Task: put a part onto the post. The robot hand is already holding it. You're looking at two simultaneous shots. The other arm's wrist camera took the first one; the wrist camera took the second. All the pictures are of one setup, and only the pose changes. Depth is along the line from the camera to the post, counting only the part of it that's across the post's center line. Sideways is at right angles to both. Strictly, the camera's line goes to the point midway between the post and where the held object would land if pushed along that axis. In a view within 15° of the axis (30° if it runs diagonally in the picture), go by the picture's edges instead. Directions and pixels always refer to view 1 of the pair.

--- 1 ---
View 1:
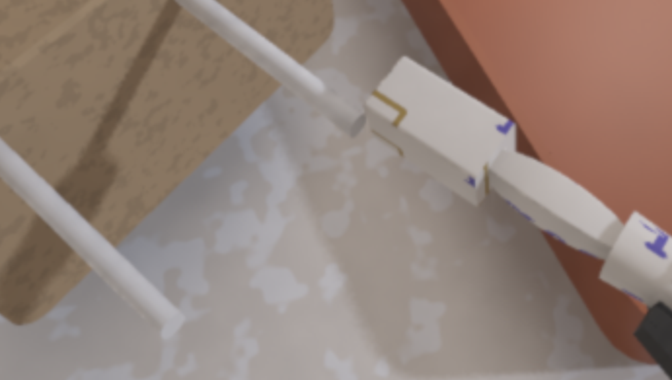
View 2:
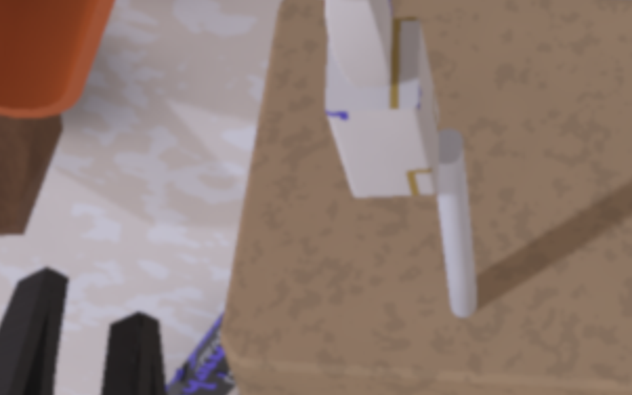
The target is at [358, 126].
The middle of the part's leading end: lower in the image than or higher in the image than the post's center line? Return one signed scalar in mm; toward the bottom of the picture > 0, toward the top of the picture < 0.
-6.3

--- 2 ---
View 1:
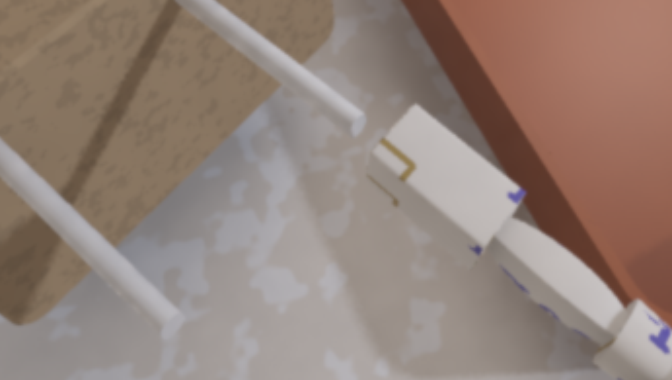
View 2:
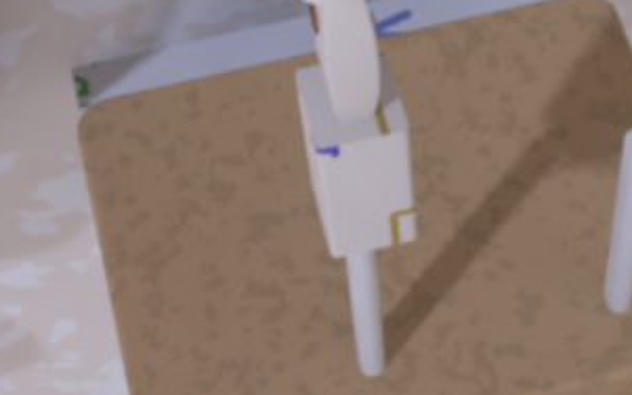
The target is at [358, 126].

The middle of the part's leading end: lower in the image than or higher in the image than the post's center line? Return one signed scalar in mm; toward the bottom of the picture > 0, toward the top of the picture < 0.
-0.9

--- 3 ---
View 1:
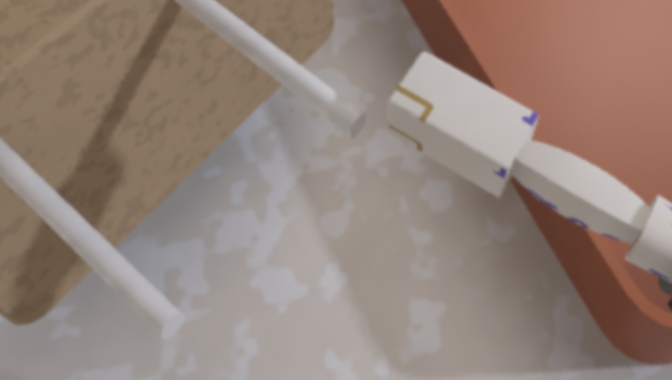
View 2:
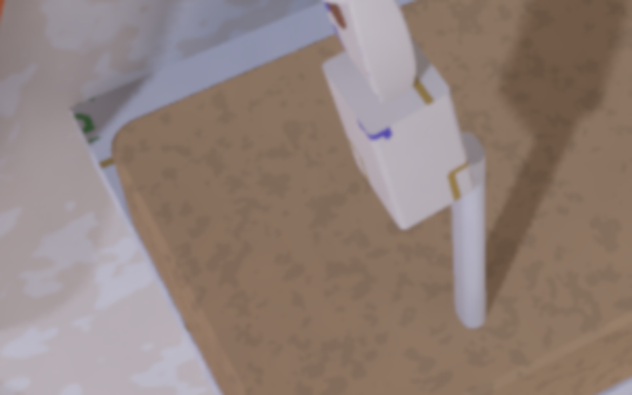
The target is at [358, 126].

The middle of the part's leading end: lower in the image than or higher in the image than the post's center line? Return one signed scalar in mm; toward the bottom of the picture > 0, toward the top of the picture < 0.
-8.4

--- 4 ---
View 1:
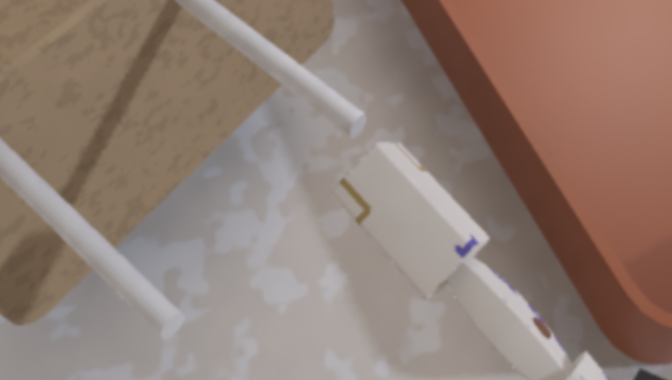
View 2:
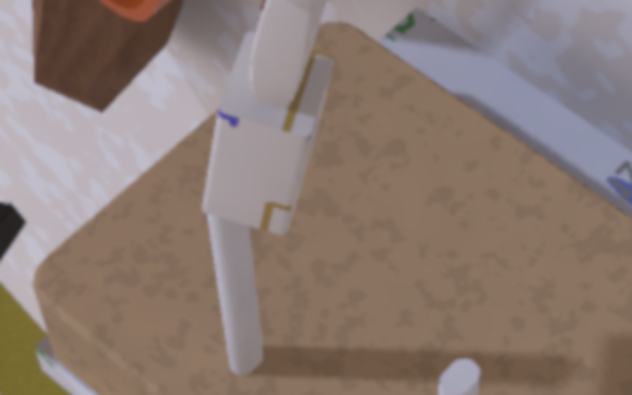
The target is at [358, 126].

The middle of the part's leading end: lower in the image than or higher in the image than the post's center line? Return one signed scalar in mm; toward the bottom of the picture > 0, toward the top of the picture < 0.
4.0

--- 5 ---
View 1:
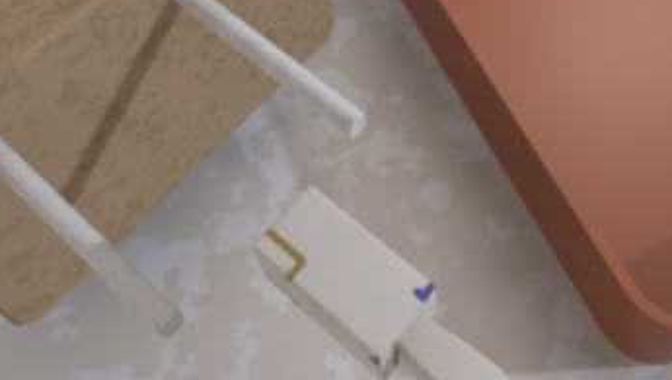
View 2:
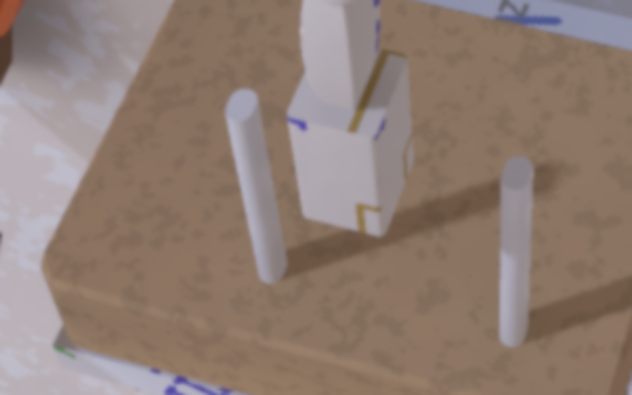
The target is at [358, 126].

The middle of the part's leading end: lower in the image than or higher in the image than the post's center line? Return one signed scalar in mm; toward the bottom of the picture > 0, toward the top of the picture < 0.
16.9
